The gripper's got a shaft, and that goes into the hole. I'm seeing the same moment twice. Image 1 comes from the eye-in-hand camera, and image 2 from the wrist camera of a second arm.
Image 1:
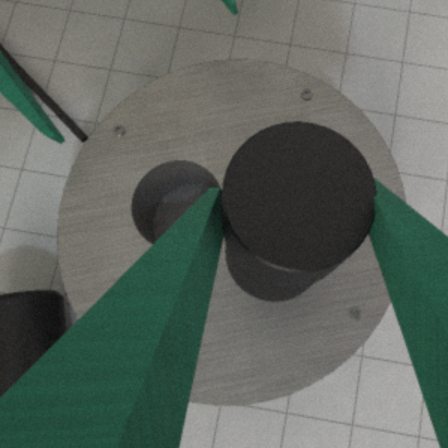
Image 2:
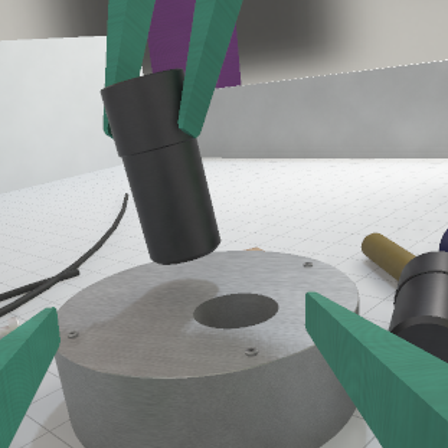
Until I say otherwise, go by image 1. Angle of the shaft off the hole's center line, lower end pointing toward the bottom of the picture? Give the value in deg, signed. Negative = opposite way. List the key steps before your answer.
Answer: Lower end at (274, 252)
50 mm back along its center line: (291, 215)
If it were straight, that would be at (265, 222)
The difference has a component of 7.2 px toward the top of the picture
At about 4.2 px/mm, that's 7.2 / 4.2 = 1.7 mm
Its upper end leans asin(1.7 / 50) = 2° that way, so its lower end points toward the bottom of the picture
Answer: +2
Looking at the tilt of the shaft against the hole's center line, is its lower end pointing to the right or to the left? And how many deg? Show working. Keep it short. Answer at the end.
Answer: Lower end at (274, 252)
50 mm back along its center line: (291, 215)
If it were straight, that would be at (265, 222)
The difference has a component of 25.6 px to the right
At about 4.27 px/mm, that's 25.6 / 4.27 = 6.0 mm
Its upper end leans asin(6.0 / 50) = 7° that way, so its lower end points to the left
Answer: 7° left
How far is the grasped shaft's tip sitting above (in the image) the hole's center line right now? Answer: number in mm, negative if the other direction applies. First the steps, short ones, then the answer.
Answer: Lower end at (274, 252), hole at (177, 204)
Gap along the axis ≈ 12.8 mm
Pushed straight in, it lands at (275, 258)
Its miss has a component of 53.9 px toward the bottom of the picture
Scale that way ≈ 2.97 px/mm
Offset = 53.9 / 2.97 = 18.1 mm
Answer: -18.1
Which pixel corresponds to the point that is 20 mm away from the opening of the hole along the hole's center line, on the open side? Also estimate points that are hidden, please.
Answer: (165, 190)
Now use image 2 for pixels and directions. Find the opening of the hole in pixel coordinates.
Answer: (235, 309)
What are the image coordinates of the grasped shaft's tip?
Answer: (186, 253)
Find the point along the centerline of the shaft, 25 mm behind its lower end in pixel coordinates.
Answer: (171, 194)
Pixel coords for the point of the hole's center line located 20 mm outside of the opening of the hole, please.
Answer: (230, 257)
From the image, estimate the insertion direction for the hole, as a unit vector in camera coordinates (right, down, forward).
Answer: [0.13, 0.93, 0.35]
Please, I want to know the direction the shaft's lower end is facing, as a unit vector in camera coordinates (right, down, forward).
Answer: [0.24, 0.92, 0.31]
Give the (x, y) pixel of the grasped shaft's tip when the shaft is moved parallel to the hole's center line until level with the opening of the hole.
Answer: (190, 282)
